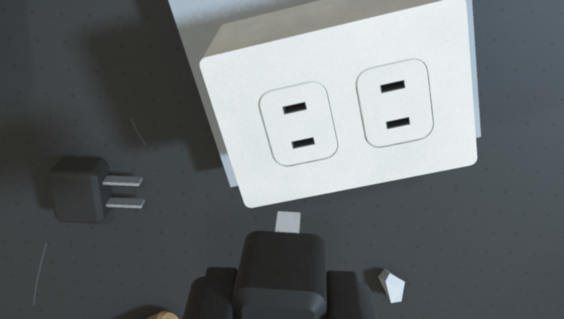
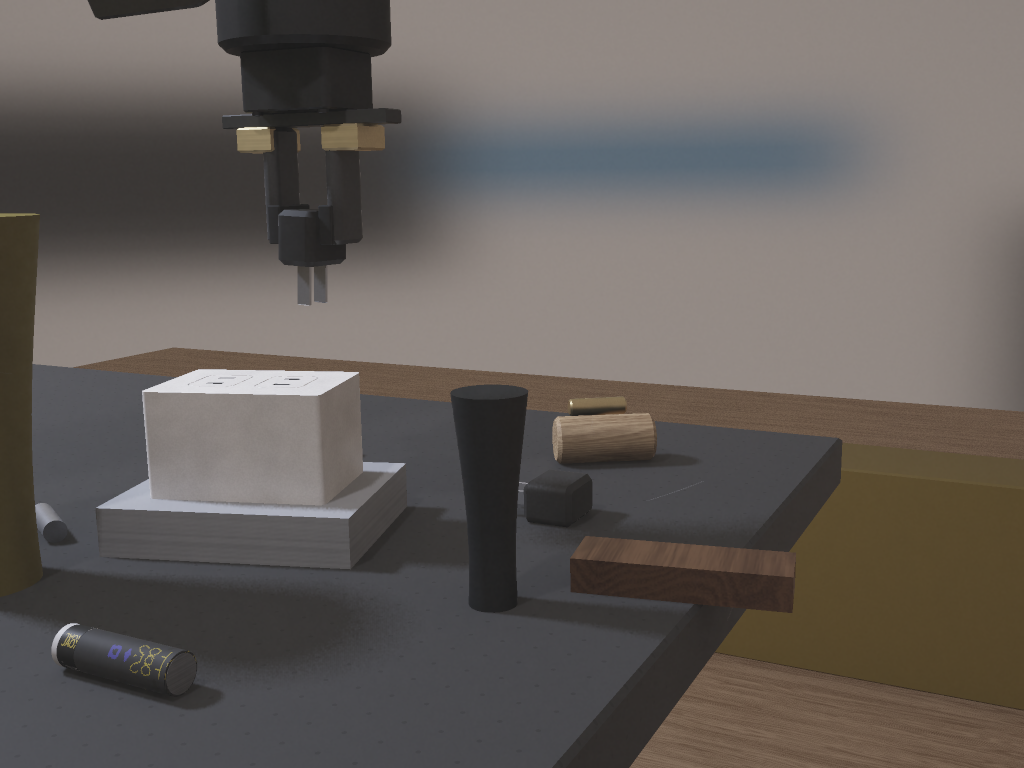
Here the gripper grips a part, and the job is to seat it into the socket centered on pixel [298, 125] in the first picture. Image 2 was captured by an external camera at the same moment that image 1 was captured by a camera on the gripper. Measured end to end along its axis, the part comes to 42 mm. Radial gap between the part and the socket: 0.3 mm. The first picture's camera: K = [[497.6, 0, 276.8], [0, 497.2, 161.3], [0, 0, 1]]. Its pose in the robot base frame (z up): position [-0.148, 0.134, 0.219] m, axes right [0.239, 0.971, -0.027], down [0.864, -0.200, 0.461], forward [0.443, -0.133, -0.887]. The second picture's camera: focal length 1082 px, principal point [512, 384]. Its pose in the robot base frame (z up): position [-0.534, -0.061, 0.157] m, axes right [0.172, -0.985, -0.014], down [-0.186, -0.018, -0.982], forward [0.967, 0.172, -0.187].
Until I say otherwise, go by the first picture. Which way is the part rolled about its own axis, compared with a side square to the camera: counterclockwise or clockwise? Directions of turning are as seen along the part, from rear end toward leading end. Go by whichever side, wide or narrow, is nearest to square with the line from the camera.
counterclockwise
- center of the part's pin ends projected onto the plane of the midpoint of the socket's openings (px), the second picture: [316, 375]
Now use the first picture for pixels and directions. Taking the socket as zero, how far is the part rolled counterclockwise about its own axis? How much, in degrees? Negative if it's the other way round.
-15
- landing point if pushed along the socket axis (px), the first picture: [289, 175]
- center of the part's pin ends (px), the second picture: [312, 303]
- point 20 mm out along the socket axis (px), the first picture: [299, 153]
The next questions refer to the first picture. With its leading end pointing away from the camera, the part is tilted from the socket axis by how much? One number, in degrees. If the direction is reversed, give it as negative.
-1
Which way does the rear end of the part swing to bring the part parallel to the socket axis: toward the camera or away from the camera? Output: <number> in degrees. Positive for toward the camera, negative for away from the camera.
+1
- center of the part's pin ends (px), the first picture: [288, 231]
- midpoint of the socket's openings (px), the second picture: [287, 381]
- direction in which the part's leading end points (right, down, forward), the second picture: [-0.04, 0.98, 0.20]
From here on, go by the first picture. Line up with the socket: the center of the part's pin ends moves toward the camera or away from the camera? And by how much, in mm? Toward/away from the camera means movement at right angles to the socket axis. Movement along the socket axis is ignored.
toward, 18.6 mm
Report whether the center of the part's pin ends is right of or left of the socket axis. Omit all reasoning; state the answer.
left
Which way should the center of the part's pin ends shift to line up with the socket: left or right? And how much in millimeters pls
right, 3.4 mm
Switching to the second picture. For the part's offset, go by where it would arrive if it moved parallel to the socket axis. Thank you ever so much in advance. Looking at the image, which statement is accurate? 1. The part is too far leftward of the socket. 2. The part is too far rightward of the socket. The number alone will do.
2
